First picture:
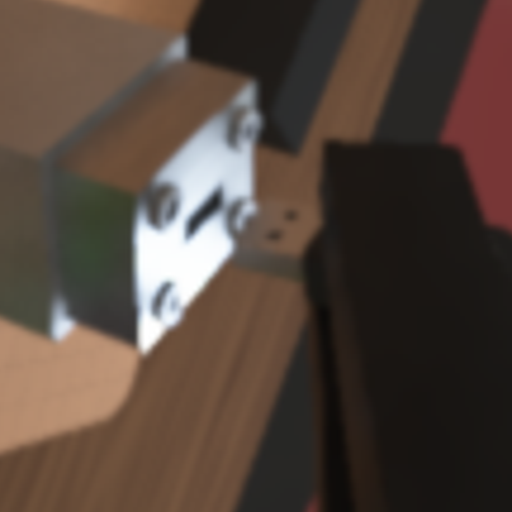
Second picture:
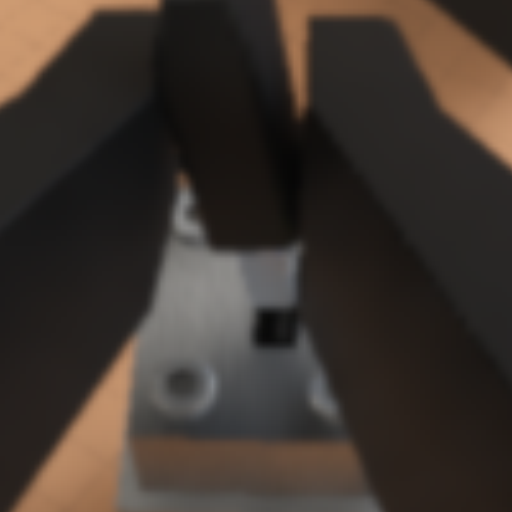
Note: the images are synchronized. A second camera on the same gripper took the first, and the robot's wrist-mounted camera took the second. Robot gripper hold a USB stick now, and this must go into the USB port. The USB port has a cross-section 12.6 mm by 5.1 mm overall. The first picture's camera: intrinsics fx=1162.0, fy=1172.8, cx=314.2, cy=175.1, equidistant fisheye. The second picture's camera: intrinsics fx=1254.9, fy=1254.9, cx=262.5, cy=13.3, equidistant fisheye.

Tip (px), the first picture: (248,231)
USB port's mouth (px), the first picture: (202,214)
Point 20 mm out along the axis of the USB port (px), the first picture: (327,256)
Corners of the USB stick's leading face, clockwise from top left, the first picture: (266,196), (268,222), (231,267), (227,240)
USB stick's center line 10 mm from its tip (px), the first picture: (311,244)
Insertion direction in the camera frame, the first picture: [-0.91, -0.28, 0.31]
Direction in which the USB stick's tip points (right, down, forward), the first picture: [-0.91, -0.17, 0.38]
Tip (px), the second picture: (275,260)
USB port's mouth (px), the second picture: (276,299)
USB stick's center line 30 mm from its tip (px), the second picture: (224,63)
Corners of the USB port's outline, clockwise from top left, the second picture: (256,253), (300,253), (297,348), (250,346)
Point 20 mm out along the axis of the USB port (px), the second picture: (273,186)
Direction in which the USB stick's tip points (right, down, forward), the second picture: [0.15, 0.72, 0.68]
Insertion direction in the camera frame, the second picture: [0.02, 0.73, 0.69]
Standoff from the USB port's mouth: 7.7 mm
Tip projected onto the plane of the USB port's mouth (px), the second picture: (276,301)
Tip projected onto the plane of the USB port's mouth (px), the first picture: (202,215)

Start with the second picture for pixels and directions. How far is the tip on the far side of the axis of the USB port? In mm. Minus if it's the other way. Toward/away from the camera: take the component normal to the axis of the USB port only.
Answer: -0.2

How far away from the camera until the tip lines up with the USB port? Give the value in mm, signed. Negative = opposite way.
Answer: 0.2

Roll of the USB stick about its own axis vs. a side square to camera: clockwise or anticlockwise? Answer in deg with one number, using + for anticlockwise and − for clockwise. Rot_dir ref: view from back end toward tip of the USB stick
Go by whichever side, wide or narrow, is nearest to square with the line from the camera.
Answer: -14

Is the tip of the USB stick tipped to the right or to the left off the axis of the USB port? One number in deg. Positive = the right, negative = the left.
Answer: 8

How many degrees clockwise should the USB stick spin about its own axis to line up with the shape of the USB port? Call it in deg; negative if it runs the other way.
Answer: 0
